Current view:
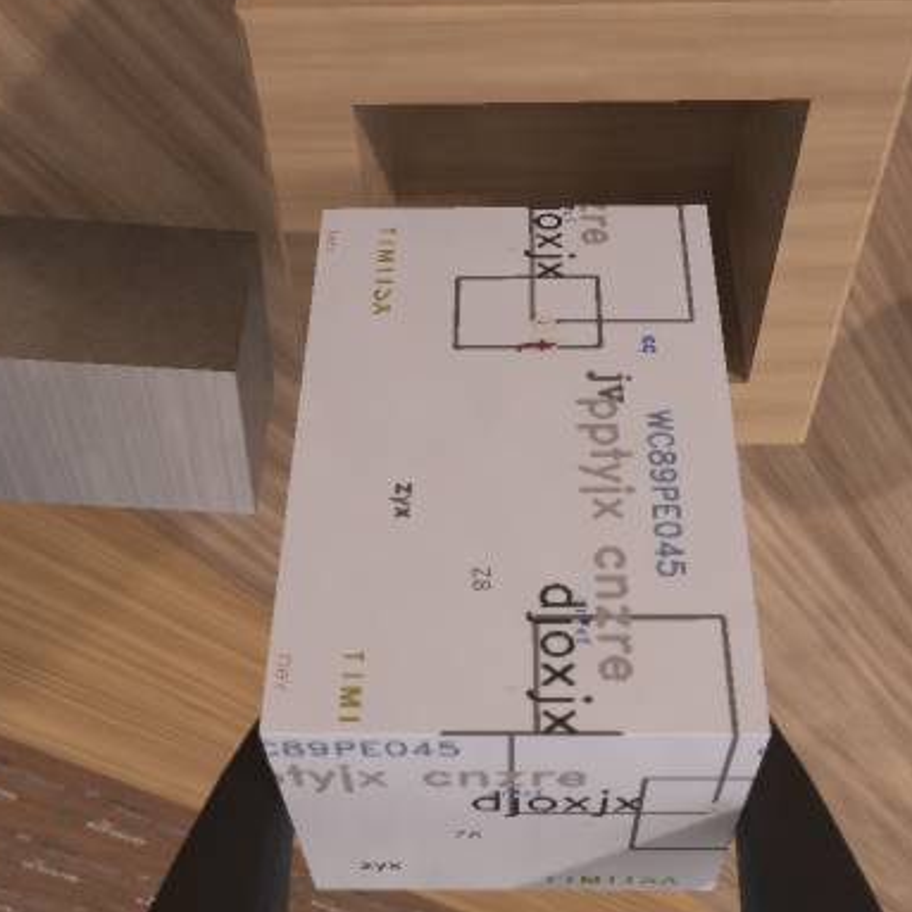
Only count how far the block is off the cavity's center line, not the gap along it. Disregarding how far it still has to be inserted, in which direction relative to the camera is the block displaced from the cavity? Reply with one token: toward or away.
away
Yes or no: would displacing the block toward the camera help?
Yes
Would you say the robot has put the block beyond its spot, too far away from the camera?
Yes
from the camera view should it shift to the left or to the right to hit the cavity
to the right
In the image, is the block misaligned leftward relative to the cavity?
Yes
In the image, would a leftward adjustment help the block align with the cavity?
No
